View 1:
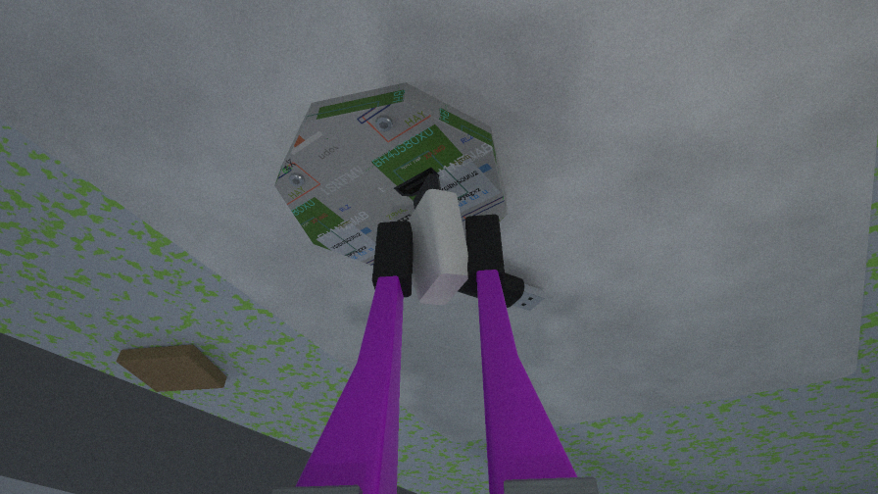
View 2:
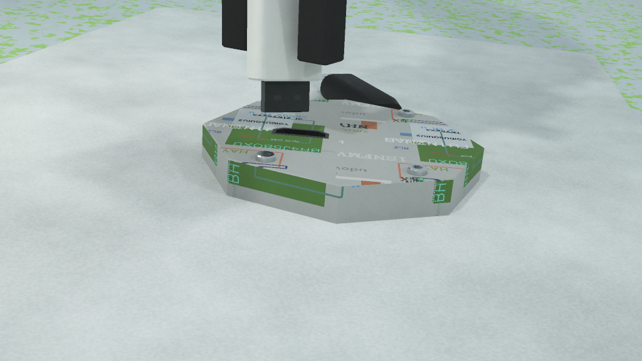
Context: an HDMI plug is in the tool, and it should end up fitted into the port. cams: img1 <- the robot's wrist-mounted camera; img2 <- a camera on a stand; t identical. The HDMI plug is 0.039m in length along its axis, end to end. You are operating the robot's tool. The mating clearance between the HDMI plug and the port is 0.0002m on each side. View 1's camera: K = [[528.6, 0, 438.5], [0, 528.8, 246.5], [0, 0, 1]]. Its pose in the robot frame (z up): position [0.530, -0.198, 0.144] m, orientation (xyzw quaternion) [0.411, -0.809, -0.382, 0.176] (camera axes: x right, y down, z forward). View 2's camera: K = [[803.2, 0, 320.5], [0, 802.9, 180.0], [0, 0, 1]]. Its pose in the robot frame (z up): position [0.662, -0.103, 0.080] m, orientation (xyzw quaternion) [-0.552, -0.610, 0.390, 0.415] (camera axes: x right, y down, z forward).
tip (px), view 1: [427, 187]
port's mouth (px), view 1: [418, 184]
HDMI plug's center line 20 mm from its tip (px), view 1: [435, 237]
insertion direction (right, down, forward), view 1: [0.03, -0.76, 0.65]
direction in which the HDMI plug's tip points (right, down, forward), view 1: [-0.13, -0.83, 0.55]
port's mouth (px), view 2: [300, 132]
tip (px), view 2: [283, 111]
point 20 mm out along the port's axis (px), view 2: [305, 65]
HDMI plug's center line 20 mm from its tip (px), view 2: [285, 41]
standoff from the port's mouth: 6.3 mm
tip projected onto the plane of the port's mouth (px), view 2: [282, 132]
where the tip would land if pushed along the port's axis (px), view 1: [427, 174]

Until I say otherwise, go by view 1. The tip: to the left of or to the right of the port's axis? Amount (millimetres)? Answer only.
3.0 mm right

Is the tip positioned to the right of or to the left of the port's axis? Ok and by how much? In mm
3.0 mm right

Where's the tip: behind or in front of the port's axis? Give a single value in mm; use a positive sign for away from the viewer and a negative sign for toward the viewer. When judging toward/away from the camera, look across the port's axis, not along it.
-4.5

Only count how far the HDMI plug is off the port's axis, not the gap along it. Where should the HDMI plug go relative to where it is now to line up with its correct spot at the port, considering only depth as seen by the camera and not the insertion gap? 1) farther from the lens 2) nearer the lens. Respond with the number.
1

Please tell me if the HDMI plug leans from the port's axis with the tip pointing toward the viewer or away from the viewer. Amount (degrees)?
6° toward

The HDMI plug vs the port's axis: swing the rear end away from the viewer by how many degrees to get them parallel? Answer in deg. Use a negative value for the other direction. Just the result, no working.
-6

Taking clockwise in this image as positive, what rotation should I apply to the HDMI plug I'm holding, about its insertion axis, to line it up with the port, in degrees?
+29°

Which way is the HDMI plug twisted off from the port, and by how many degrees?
Counterclockwise, 29°

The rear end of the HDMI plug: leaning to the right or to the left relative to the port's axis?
right
